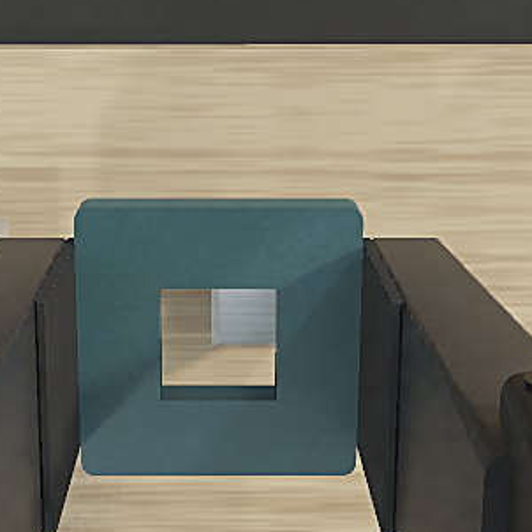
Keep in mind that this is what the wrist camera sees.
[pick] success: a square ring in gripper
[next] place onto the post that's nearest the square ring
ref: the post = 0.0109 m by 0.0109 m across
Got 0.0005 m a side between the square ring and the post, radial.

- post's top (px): (262, 302)
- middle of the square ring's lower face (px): (218, 331)
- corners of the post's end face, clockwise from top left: (219, 260), (305, 260), (304, 342), (219, 342)
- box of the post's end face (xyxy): [219, 260, 305, 342]
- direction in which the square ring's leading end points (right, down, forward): [0.00, -0.28, 0.96]
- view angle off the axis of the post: 17 degrees
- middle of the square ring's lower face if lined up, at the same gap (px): (263, 312)
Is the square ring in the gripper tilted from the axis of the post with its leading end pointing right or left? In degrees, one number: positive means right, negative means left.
0
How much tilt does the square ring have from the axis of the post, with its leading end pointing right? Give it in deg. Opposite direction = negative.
0
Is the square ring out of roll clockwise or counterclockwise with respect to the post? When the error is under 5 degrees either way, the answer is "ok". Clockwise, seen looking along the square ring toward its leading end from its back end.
ok
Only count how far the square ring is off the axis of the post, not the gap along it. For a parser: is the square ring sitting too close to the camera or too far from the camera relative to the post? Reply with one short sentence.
It is too far from the camera.
